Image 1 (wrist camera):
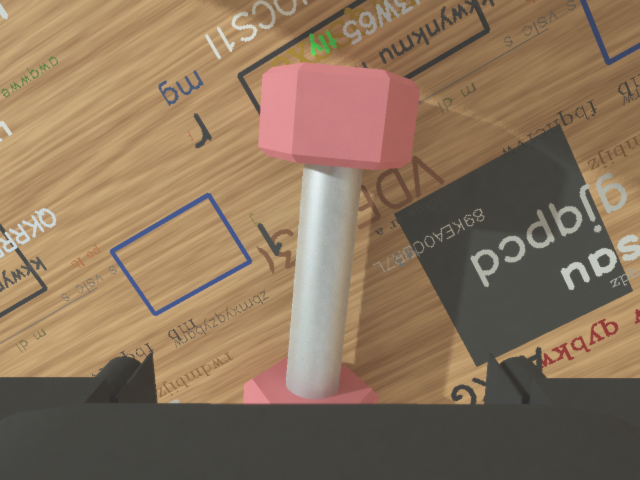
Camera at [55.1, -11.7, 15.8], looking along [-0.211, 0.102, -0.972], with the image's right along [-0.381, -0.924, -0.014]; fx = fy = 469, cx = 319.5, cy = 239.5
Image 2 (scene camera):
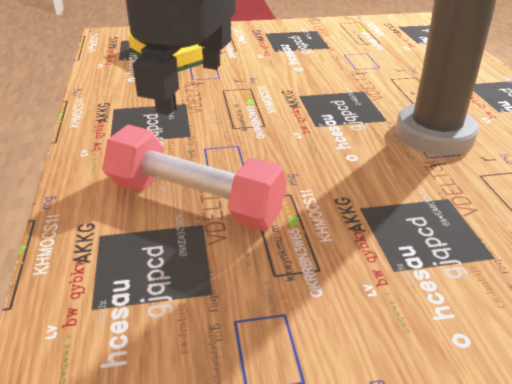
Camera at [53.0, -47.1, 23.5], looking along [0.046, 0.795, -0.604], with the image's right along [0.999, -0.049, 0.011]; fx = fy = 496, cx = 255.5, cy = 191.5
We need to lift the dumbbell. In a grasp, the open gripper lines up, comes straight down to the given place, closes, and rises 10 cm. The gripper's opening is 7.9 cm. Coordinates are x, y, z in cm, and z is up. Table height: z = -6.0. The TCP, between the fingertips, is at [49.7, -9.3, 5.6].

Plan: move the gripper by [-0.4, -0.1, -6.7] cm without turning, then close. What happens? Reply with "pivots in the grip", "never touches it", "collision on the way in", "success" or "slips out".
never touches it
